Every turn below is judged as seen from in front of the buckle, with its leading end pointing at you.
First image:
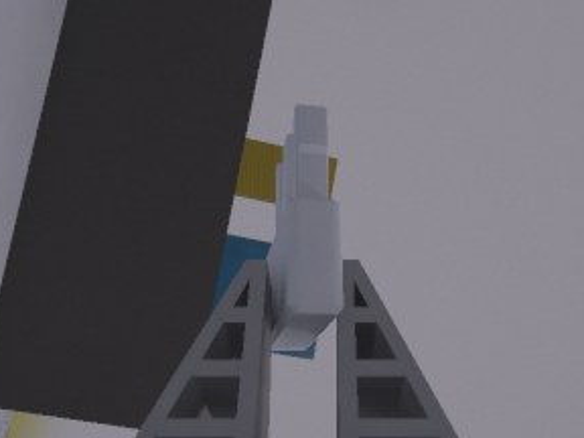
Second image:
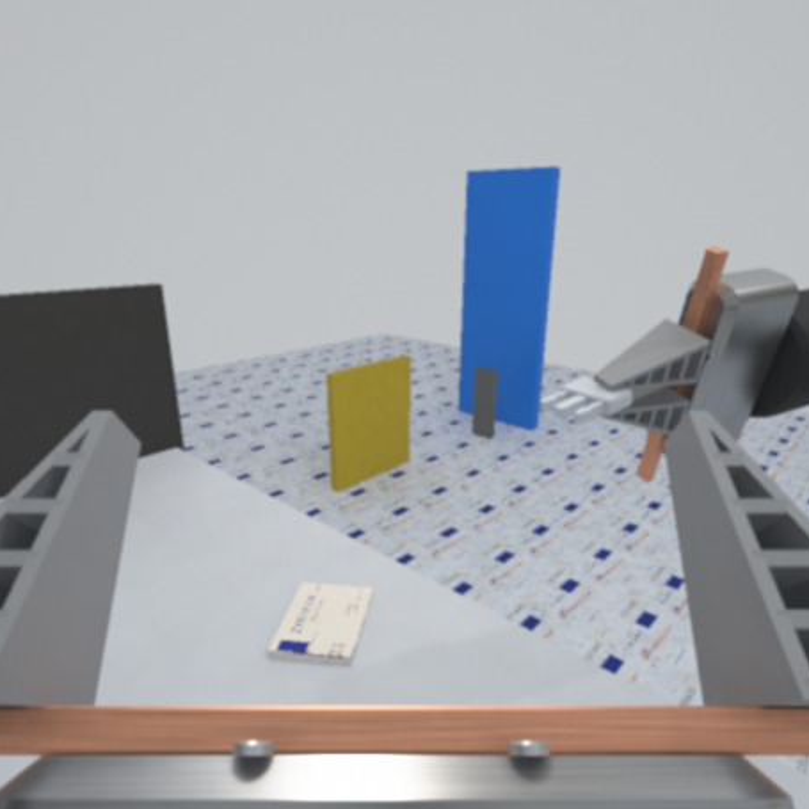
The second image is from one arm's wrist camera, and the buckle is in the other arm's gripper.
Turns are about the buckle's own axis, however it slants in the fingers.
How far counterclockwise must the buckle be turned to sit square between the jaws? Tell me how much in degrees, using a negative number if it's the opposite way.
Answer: -12

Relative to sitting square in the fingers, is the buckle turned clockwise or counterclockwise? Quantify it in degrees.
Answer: 12° counterclockwise

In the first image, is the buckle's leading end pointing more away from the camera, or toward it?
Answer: away
